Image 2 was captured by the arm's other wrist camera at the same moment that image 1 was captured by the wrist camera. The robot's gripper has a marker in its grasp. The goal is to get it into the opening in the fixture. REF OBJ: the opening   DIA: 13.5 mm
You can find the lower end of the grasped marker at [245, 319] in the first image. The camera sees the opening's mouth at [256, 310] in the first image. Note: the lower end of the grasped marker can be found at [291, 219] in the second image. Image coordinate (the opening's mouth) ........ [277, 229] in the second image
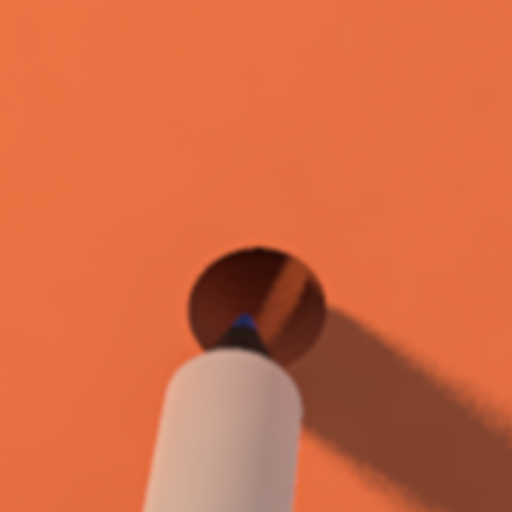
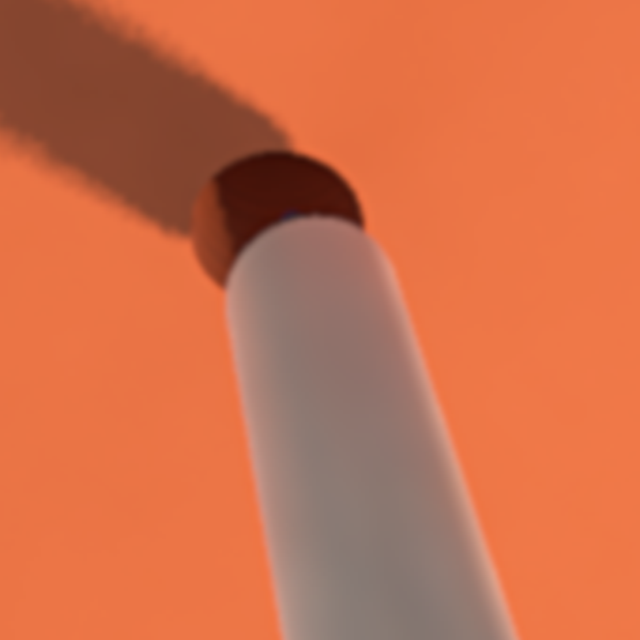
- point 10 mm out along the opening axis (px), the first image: [261, 357]
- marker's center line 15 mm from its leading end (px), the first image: [233, 406]
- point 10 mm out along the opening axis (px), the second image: [276, 293]
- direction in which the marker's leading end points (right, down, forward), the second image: [-0.19, -0.21, 0.96]
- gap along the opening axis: 0.2 mm
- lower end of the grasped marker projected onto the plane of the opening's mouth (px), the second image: [291, 218]
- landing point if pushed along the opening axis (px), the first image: [245, 318]
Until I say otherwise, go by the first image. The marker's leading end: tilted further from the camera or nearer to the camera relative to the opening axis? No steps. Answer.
nearer
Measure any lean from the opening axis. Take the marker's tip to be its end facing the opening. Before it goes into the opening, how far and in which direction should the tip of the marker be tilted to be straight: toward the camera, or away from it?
5° away from the camera
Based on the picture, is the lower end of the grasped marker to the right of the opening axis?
no
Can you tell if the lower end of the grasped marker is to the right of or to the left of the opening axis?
left
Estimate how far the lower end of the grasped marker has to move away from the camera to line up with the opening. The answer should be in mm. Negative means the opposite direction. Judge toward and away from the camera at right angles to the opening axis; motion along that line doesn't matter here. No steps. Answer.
-0.8
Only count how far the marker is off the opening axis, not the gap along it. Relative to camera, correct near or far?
Near
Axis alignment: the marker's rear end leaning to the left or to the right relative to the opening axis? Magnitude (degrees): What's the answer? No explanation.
6° left
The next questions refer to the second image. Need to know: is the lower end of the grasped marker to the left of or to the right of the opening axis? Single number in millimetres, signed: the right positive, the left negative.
1.1
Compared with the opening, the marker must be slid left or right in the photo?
Left
